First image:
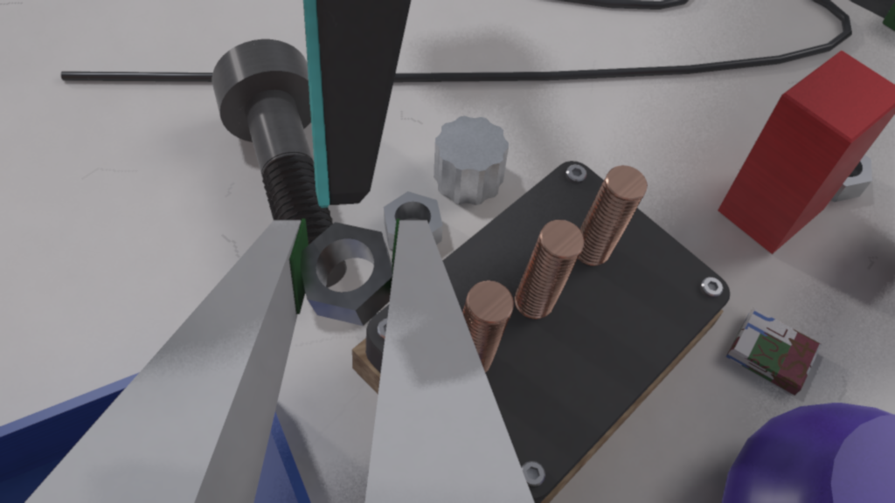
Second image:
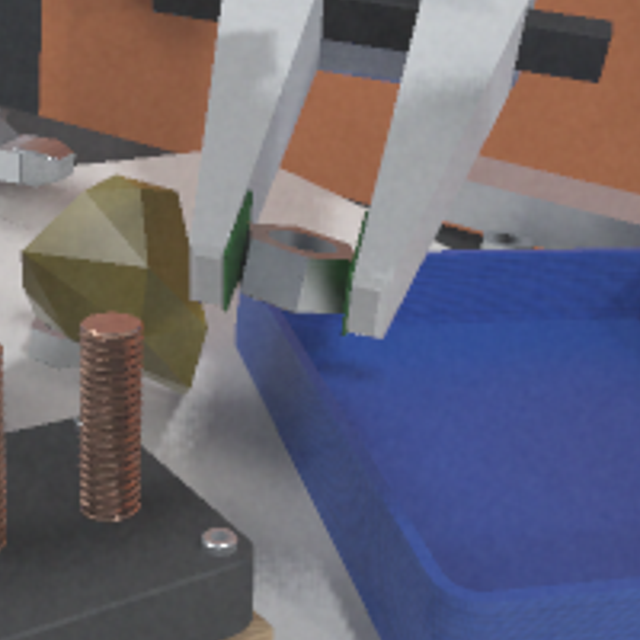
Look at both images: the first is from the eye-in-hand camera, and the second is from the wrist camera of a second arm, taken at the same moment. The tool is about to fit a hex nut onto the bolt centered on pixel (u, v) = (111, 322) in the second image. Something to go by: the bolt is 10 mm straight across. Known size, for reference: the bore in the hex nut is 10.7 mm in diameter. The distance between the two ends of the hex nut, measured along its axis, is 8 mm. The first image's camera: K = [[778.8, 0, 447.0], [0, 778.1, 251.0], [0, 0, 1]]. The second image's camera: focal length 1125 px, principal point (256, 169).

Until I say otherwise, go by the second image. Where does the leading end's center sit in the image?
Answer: (289, 294)
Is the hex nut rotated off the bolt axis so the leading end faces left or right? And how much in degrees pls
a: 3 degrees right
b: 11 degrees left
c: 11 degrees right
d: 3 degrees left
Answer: b
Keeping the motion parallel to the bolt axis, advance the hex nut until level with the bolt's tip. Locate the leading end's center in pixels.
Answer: (287, 339)
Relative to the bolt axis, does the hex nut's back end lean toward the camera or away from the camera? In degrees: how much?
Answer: Away, 2 degrees
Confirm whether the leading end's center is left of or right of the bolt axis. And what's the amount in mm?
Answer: Right, 27.1 mm
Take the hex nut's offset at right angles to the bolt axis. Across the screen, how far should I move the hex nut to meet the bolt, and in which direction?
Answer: 27.1 mm to the left
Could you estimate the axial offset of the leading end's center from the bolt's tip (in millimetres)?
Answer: 7.1 mm
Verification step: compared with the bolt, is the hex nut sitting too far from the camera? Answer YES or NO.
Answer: NO
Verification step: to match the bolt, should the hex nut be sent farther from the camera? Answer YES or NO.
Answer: YES
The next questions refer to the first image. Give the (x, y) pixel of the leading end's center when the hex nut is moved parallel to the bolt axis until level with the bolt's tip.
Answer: (353, 299)
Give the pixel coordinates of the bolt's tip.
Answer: (490, 301)
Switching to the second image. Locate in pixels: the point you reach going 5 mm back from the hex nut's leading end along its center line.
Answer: (297, 263)
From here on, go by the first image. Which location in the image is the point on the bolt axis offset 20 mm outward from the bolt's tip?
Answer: (507, 253)
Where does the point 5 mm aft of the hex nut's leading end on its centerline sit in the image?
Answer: (348, 272)
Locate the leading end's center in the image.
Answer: (353, 283)
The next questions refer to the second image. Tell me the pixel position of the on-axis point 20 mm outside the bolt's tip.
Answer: (112, 198)
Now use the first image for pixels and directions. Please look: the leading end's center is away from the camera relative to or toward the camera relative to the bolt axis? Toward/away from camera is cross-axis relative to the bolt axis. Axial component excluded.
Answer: Toward
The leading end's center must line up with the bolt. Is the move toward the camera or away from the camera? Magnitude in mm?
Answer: Away, 4.8 mm
